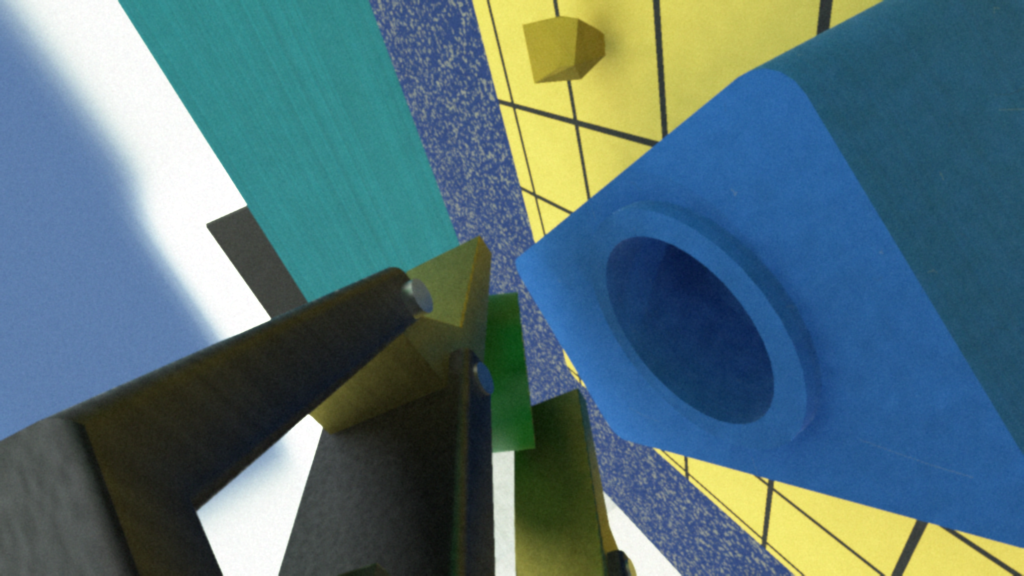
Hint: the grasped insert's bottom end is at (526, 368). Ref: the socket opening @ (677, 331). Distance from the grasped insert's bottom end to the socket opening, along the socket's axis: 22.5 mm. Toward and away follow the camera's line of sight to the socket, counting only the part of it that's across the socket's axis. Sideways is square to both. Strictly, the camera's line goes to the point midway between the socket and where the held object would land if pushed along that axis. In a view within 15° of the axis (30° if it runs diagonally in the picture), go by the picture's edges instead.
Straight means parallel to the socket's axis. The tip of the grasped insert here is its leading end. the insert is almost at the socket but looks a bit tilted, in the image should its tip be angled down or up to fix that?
its tip should be angled up.
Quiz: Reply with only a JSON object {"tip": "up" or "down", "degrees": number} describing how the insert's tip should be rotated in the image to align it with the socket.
{"tip": "up", "degrees": 27.2}
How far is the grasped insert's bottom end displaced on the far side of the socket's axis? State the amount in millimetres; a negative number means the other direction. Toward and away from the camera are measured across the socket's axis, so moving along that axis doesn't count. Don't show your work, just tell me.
+27.6
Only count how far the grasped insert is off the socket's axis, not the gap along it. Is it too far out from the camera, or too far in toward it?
Too far out from the camera, 27.6 mm.
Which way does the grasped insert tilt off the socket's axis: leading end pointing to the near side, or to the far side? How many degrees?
13.2° to the near side
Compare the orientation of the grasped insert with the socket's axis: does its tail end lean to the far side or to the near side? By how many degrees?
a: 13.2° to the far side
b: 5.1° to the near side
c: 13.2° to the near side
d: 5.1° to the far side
a
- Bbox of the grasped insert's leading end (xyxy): [517, 292, 535, 447]
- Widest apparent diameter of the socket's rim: 225 px
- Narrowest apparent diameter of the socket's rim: 112 px
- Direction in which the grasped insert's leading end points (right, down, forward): [0.99, -0.12, -0.02]
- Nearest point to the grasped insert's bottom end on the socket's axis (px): (588, 394)
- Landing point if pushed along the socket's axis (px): (599, 320)
